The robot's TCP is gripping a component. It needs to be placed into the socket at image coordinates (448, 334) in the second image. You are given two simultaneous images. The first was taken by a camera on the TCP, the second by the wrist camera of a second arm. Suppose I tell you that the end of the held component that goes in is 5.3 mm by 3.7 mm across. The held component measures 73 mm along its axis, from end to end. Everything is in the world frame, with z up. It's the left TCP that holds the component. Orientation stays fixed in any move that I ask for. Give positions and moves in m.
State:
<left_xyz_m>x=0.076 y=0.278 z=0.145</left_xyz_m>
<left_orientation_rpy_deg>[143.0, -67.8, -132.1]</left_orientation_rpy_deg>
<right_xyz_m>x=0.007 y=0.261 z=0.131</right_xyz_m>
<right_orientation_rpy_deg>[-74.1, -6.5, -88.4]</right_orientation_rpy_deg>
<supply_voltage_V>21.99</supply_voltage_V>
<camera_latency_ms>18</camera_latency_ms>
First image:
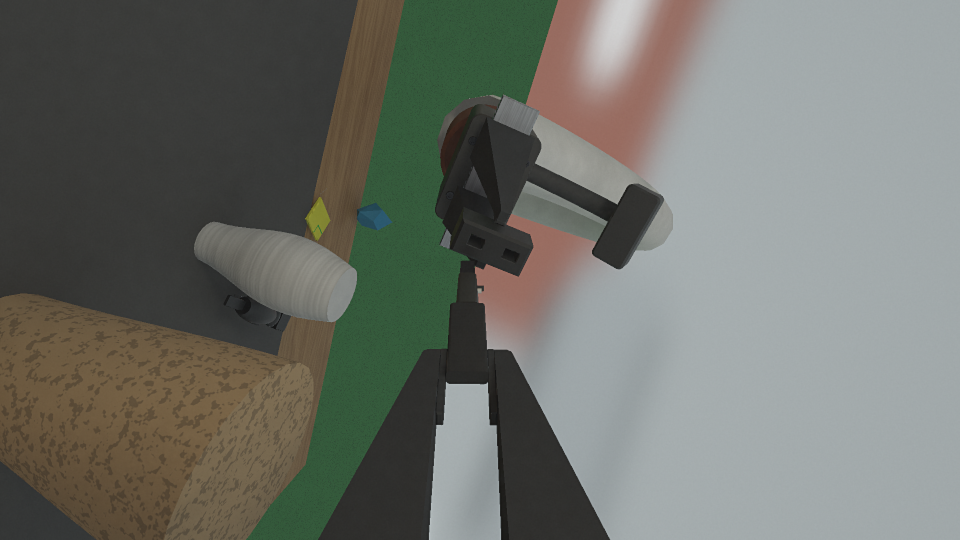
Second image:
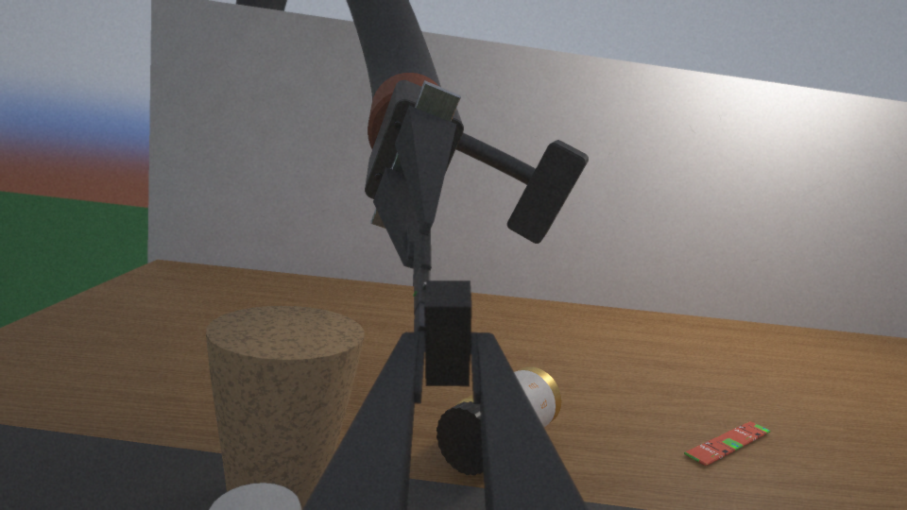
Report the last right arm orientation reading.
[-74.1, -6.5, -88.4]
